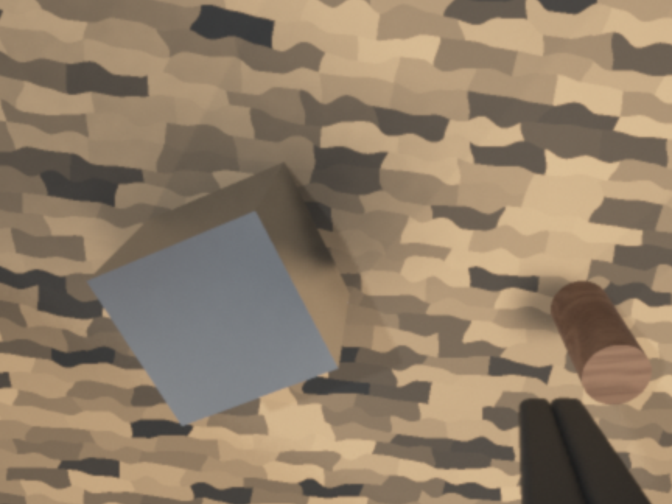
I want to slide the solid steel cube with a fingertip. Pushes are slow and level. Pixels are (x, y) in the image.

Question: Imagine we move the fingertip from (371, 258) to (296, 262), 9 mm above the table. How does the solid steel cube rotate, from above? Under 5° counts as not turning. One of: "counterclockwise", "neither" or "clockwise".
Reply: neither
